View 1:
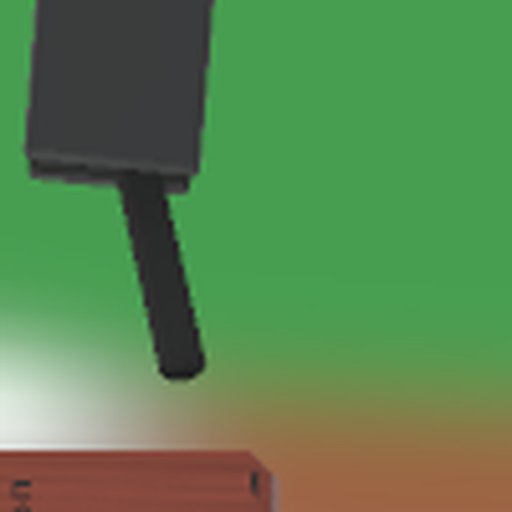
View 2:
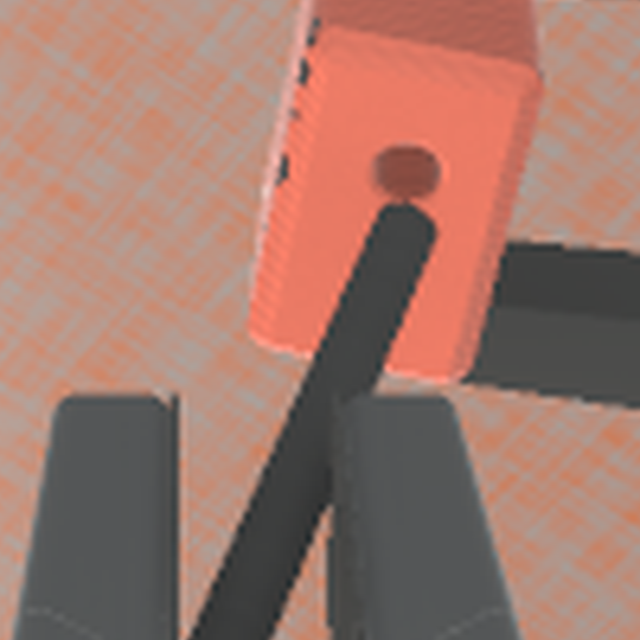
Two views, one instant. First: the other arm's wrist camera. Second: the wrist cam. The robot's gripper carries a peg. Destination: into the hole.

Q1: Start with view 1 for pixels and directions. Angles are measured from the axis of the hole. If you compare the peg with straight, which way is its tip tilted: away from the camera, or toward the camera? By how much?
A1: Toward the camera, 16.5 degrees
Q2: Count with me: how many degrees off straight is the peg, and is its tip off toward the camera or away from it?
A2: 16.5 degrees, toward the camera.
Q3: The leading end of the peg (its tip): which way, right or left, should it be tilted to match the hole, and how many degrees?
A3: Left, 11.9°
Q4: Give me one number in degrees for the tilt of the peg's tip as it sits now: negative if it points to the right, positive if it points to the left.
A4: -11.9°
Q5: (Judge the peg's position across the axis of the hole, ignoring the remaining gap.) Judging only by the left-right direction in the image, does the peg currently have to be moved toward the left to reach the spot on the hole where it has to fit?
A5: Yes
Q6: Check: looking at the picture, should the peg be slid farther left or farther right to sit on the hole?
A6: Farther left
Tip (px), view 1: (184, 374)
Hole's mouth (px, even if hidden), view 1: (165, 455)
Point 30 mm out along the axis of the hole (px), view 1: (166, 177)
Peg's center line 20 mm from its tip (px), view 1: (146, 210)
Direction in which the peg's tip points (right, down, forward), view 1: [0.24, 0.92, -0.31]
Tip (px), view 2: (409, 220)
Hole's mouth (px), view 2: (407, 175)
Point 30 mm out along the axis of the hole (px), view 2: (403, 424)
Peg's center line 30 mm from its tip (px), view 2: (278, 527)
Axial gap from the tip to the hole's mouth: 8.7 mm
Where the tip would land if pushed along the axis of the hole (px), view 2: (410, 156)
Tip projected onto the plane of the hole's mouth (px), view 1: (184, 455)
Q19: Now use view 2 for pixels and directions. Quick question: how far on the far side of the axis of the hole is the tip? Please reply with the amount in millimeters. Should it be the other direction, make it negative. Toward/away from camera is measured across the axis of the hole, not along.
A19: -1.9
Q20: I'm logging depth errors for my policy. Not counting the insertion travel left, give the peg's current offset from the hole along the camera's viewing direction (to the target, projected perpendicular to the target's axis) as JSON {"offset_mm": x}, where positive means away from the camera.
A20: {"offset_mm": -1.9}
